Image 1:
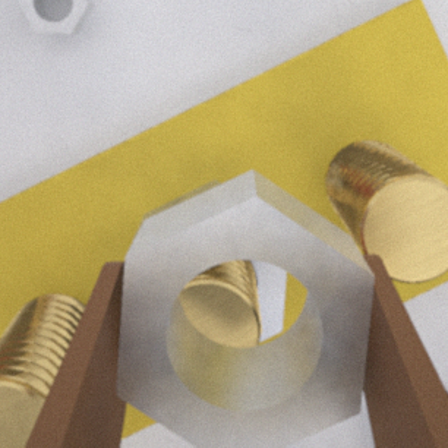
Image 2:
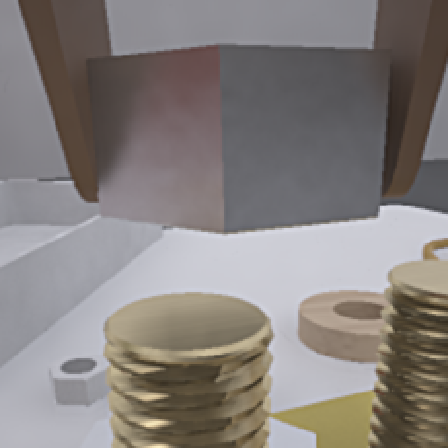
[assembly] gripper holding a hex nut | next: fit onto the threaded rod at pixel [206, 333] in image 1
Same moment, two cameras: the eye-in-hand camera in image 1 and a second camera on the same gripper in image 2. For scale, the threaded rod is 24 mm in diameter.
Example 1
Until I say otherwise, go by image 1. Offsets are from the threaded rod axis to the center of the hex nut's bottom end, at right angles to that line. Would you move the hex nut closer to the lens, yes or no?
No
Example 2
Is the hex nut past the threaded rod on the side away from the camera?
No
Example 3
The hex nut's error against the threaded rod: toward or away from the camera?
Toward
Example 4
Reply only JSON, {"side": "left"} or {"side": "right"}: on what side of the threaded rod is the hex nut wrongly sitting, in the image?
{"side": "right"}
